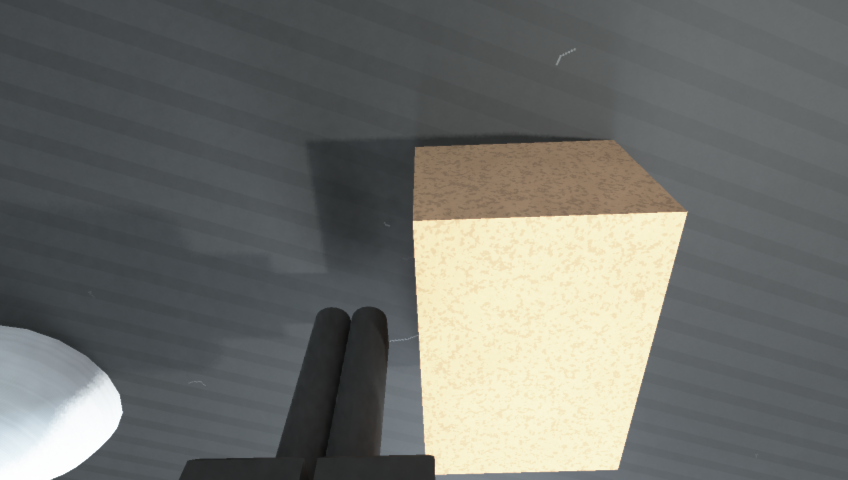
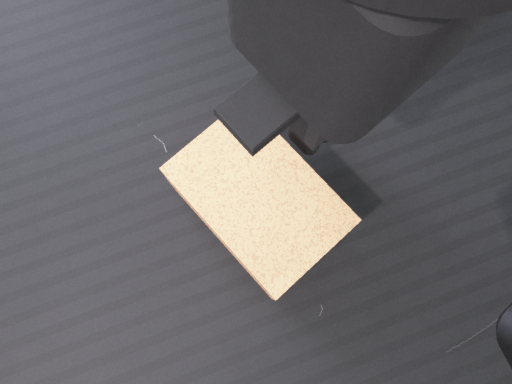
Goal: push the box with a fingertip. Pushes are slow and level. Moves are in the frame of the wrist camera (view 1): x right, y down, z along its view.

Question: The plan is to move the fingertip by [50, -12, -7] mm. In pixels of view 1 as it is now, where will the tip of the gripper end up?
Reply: [554, 289]

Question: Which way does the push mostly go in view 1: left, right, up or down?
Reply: right

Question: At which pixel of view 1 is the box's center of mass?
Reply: [518, 311]

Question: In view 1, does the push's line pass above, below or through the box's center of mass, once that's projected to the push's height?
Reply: Through it

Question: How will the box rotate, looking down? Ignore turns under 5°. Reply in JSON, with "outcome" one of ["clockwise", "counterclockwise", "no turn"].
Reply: {"outcome": "no turn"}
